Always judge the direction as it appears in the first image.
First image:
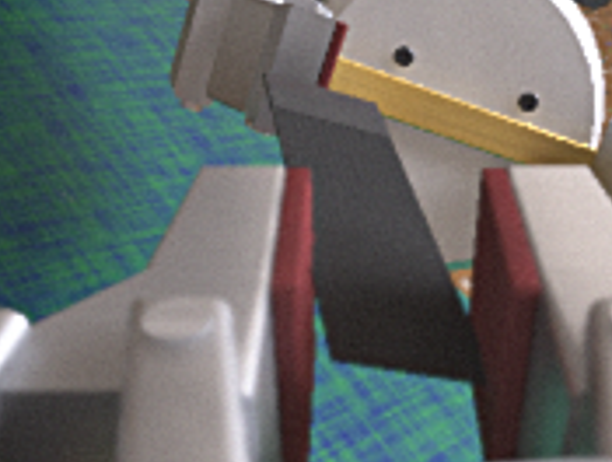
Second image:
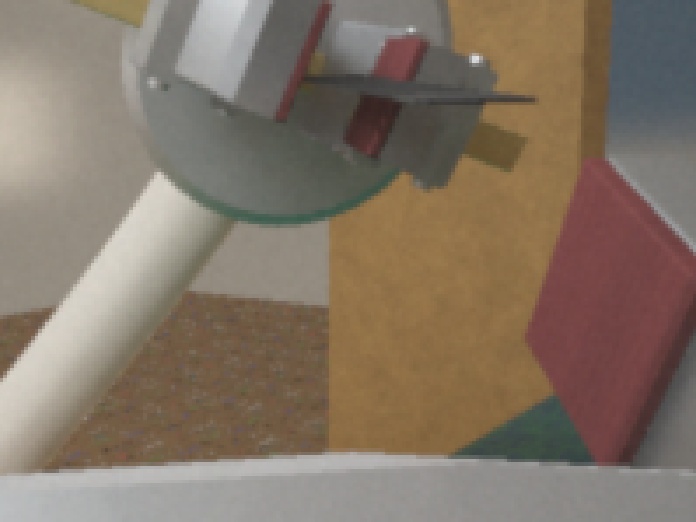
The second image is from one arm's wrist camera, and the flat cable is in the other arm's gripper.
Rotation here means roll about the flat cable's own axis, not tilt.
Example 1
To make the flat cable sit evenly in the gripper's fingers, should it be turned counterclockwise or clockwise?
Counterclockwise
